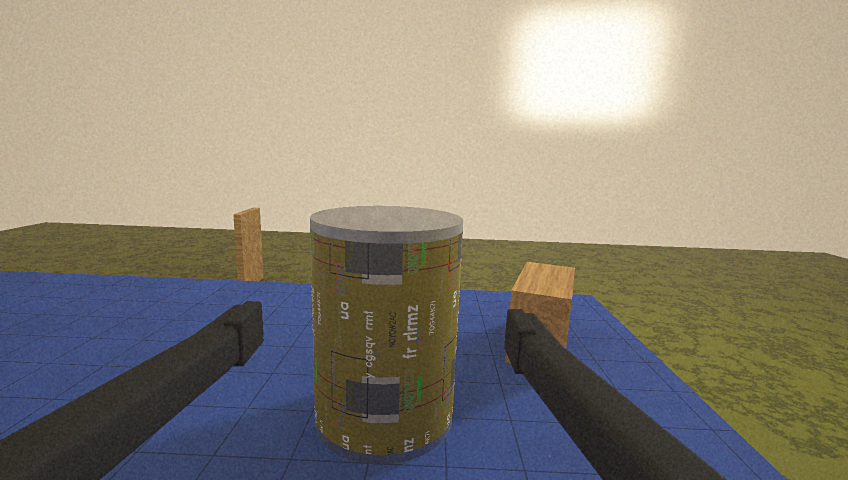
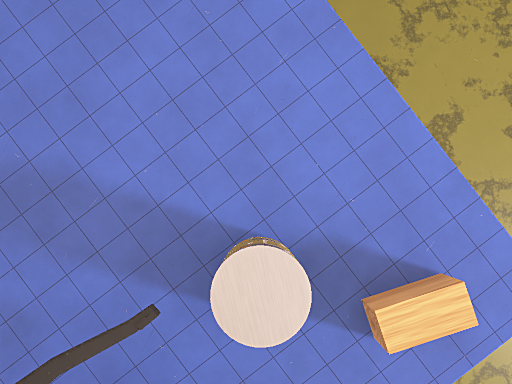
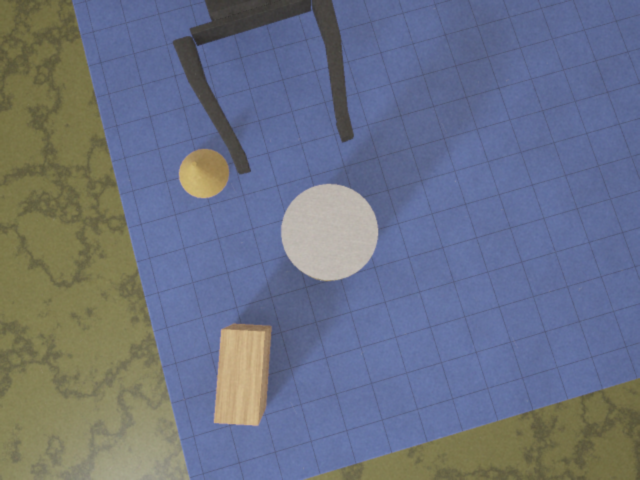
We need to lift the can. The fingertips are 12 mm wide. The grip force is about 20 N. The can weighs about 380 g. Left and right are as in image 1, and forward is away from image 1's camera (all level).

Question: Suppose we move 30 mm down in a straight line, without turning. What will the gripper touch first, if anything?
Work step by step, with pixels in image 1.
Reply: Path of the gripper's tip: [384, 325] to [383, 404]
Height above the table: 85 mm to 55 mm
Nothing is in the way.
Answer: Nothing
